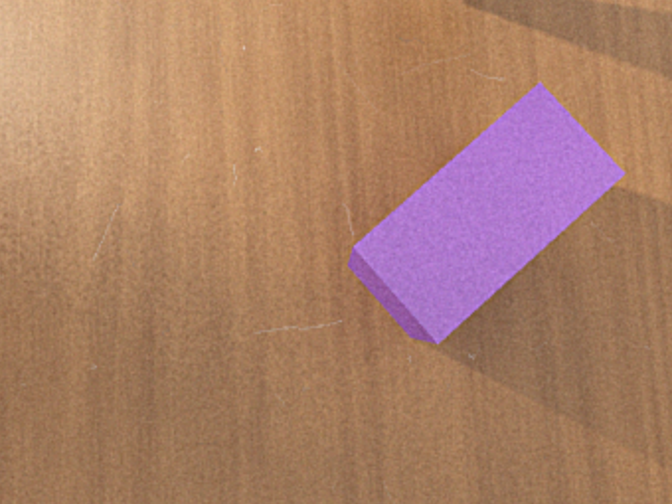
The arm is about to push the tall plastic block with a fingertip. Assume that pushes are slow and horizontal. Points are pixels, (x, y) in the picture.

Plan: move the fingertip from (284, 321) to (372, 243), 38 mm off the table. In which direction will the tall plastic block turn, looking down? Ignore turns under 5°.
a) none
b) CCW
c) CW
c
